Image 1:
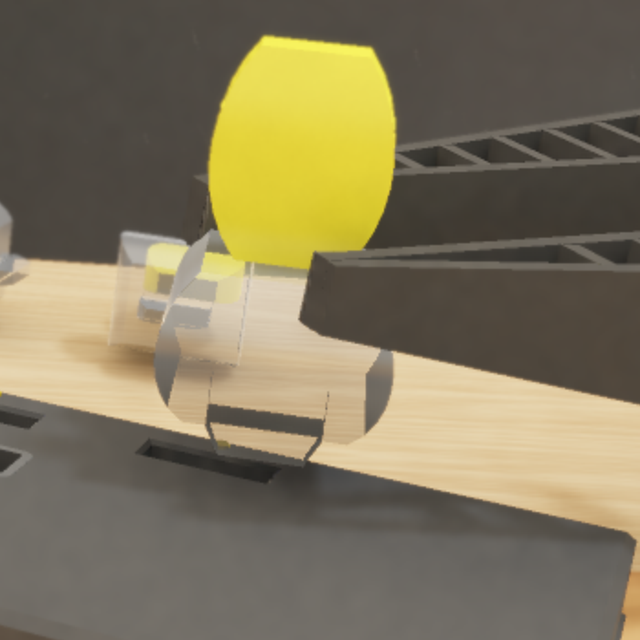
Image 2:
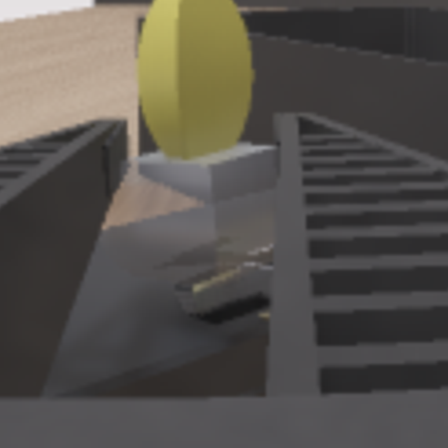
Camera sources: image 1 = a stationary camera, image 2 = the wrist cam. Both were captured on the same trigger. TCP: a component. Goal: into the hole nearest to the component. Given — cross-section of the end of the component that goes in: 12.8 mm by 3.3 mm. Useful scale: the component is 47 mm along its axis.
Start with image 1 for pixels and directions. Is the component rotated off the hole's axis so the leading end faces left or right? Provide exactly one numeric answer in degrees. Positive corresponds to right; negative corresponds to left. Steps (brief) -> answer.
Leading end at [260, 456]
30 mm back along its center line: [295, 200]
If it were straight, that would be at [299, 195]
The difference has a component of 3.5 px left
At about 9.49 px/mm, that's 3.5 / 9.49 = 0.4 mm
Its tail end leans asin(0.4 / 30) = 1° that way, so its leading end points right
=> 1

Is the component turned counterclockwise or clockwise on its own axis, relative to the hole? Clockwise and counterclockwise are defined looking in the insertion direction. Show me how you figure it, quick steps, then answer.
Across its leading end, its midline runs from [217, 450] to [302, 462]
Matched to the hole, that would run from [219, 447] to [301, 465]
So it's rolled about 12° counterclockwise
=> Counterclockwise

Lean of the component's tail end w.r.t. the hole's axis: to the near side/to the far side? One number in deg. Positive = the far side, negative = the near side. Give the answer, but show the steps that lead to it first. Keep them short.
If it were straight, the component would be seen about 71° from end-on
It's seen about 67° from end-on
Its tail end leans 71 - 67 = 4° to the near side, so its leading end points to the far side
=> -4

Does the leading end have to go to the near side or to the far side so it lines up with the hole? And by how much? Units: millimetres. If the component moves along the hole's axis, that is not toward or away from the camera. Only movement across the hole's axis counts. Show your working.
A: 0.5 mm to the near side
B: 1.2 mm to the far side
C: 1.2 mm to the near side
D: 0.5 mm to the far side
Image 1: leading end at [260, 456], hole at [207, 460]
Image 2: leading end at [211, 305], hole at [238, 307]
Let g be the gap along the axis, d the offset away from image 1's camera, and s the offset to the right in image 1
s ≈ 5.7 mm
In image 1 it looks 1.3 mm out along the axis: 0.94 g + 0.33 d = 1.3
In image 2 it looks -4.1 mm across the axis (right is positive): 0.83 d - 0.55 s = -4.1
Solving: g = 1.8 mm, d = -1.2 mm
=> B

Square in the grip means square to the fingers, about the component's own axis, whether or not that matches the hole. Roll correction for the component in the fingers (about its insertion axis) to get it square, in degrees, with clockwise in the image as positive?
-31°

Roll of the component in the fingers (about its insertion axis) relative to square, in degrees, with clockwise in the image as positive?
31°

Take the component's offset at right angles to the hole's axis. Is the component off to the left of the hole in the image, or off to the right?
It's off to the right.

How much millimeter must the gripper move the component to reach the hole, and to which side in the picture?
5.7 mm to the left
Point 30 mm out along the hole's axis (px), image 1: [245, 202]
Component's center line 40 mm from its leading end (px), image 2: [194, 37]
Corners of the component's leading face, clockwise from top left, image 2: [186, 312], [222, 296], [235, 297], [199, 315]
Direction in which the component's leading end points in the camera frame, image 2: [0.05, 0.99, 0.11]
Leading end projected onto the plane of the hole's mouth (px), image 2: [211, 316]
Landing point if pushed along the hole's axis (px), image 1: [257, 472]

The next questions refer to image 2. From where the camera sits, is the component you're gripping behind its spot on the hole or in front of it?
In front
